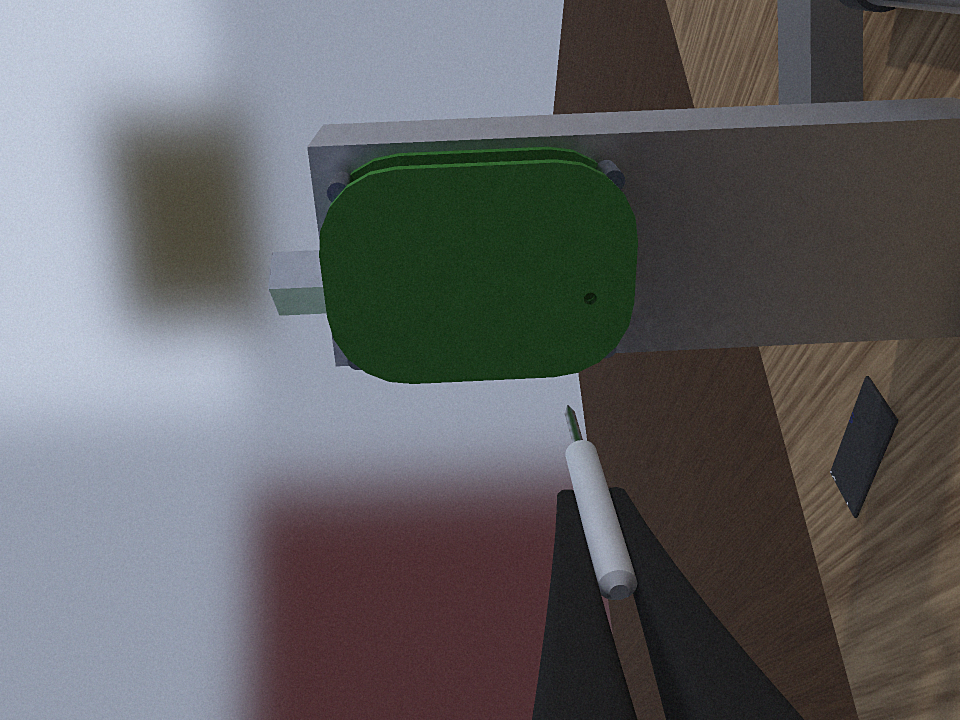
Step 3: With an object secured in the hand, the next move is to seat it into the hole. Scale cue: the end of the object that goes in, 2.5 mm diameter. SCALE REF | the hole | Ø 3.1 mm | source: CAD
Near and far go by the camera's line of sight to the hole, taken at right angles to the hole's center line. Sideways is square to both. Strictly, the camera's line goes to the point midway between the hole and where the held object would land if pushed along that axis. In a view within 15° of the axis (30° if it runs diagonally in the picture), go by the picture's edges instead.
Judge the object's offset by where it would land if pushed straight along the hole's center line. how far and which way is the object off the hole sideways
13.2 mm left
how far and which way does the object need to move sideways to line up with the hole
13.2 mm right
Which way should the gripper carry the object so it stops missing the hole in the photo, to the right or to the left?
It should carry it to the right.
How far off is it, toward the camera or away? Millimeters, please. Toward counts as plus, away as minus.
-20.8 mm
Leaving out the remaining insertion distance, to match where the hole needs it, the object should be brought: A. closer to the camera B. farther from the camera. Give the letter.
A
